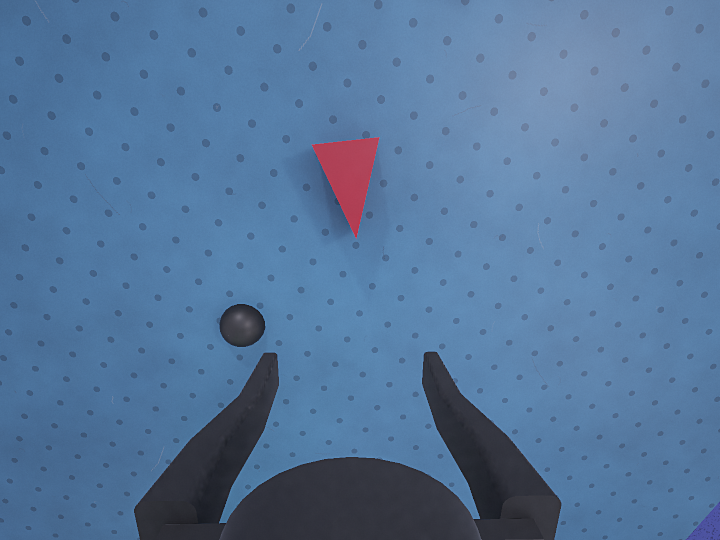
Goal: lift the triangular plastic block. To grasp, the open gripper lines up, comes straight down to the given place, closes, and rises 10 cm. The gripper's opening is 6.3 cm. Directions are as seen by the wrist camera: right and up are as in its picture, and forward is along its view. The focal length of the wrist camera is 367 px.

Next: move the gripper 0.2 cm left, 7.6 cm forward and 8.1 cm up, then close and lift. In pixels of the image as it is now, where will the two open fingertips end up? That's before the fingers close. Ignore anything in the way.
(301, 211) and (398, 212)

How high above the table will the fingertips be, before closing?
0.8 cm

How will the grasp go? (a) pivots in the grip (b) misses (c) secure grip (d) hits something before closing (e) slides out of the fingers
c

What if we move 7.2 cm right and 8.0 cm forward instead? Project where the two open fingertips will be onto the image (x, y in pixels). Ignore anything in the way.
(416, 336) and (512, 336)

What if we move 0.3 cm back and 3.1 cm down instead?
(276, 446) and (424, 444)
